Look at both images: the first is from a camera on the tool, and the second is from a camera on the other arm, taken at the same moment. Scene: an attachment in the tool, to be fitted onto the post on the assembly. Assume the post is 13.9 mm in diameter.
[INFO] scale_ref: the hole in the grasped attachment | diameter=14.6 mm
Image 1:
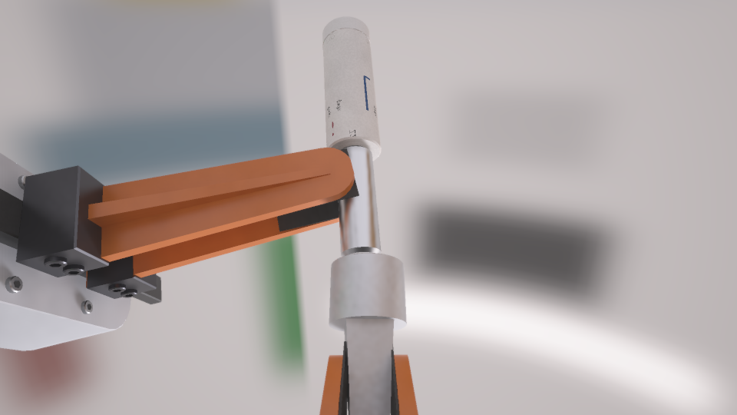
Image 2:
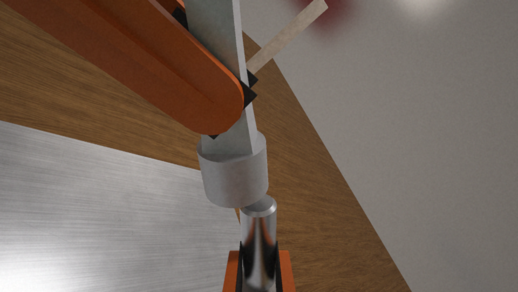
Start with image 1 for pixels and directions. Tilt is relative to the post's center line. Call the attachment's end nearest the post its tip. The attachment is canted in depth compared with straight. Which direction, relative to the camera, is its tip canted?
Away from the camera

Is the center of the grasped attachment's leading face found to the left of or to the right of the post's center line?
Right

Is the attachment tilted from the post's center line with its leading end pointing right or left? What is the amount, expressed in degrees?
4° right

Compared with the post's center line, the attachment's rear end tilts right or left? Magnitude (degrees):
4° left

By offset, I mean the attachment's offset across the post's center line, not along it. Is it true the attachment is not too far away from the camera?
Yes
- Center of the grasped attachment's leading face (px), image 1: [367, 266]
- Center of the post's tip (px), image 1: [361, 257]
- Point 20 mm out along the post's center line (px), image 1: [365, 316]
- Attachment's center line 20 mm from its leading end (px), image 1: [367, 330]
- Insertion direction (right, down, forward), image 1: [-0.07, -0.90, 0.43]
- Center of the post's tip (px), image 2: [258, 201]
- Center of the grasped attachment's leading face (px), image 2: [236, 186]
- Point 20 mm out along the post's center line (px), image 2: [257, 154]
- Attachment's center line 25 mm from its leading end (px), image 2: [229, 125]
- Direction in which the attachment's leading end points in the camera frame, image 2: [0.06, 0.85, 0.52]
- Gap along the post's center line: 5.6 mm
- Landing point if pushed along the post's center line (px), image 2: [237, 198]
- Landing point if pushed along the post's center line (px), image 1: [366, 249]

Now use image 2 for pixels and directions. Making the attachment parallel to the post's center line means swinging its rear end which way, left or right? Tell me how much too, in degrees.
3° right

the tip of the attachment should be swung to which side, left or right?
left
